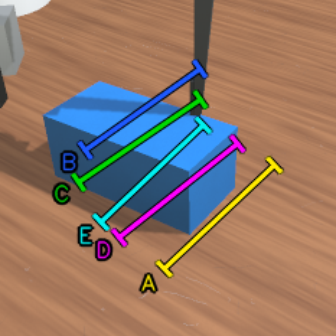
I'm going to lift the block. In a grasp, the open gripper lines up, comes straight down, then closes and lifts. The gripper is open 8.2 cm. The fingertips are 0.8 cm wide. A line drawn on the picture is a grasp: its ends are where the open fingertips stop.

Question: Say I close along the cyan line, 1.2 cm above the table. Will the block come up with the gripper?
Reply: Yes
